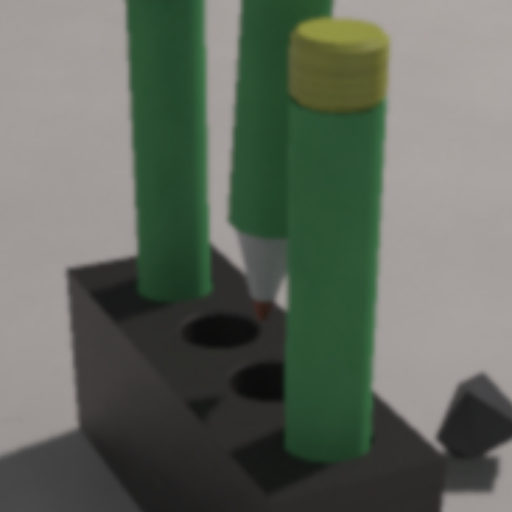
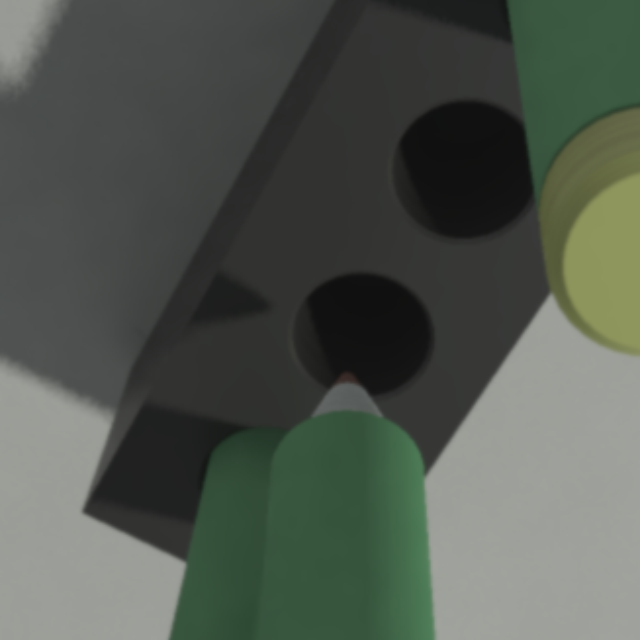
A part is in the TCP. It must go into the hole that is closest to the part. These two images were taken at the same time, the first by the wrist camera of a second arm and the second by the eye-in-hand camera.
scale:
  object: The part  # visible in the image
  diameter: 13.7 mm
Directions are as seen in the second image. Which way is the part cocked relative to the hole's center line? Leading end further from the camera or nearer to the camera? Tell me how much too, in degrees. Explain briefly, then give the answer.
Leading end at (347, 378)
30 mm back along its center line: (347, 562)
If it were straight, that would be at (330, 546)
The difference has a component of 14.9 px further from the camera
At about 10.16 px/mm, that's 14.9 / 10.16 = 1.5 mm
Its back end leans asin(1.5 / 30) = 3° that way, so its leading end points nearer to the camera
Final answer: Nearer, 3°
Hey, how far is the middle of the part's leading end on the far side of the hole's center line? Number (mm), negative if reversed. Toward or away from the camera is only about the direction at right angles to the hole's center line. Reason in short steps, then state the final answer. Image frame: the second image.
The second image: leading end at (347, 378), hole at (361, 338)
The first image: leading end at (262, 319), hole at (270, 380)
Let g be the gap along the axis, d the offset away from the second image's camera, and s the offset to the right in the second image
s ≈ -1.0 mm
In the second image it looks 4.1 mm out along the axis: 0.44 g + 0.9 d + 0.01 s = 4.1
In the first image it looks 10.0 mm out along the axis: 0.88 g - 0.3 d + 0.37 s = 10.0
Solving: g = 11.4 mm, d = -1.0 mm
Final answer: -1.0
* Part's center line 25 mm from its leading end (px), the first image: (273, 174)
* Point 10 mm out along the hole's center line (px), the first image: (270, 326)
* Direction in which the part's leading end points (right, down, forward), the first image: [-0.09, 0.82, 0.57]
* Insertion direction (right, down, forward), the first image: [-0.02, 0.82, 0.58]
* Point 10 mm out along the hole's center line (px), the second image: (357, 382)
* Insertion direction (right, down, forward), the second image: [0.05, -0.49, 0.87]
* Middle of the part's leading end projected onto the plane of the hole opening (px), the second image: (352, 328)
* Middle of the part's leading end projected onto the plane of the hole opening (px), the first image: (261, 380)
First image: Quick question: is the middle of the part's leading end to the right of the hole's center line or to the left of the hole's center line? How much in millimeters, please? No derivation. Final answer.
Left, 1.5 mm
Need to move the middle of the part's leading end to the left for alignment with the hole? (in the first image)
No
